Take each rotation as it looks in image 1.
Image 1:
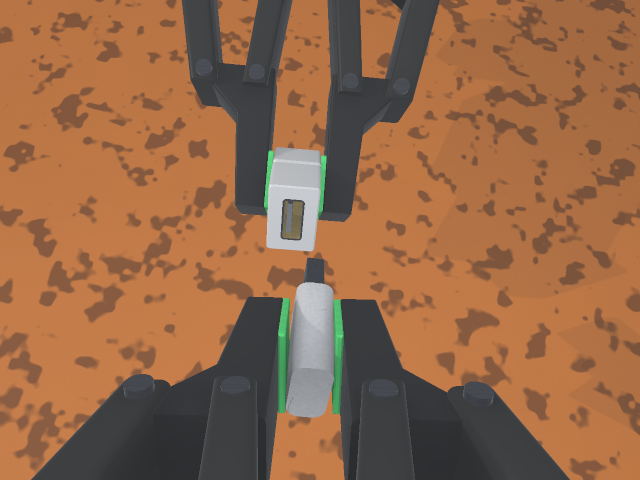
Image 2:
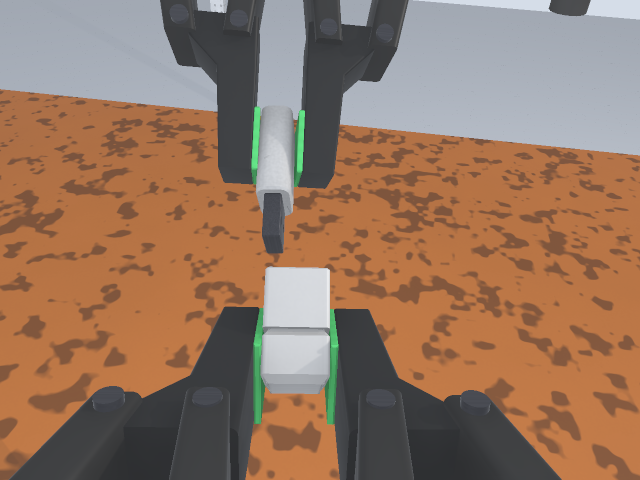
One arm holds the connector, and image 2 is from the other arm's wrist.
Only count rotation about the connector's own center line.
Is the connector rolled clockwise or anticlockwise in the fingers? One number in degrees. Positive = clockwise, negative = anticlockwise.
7
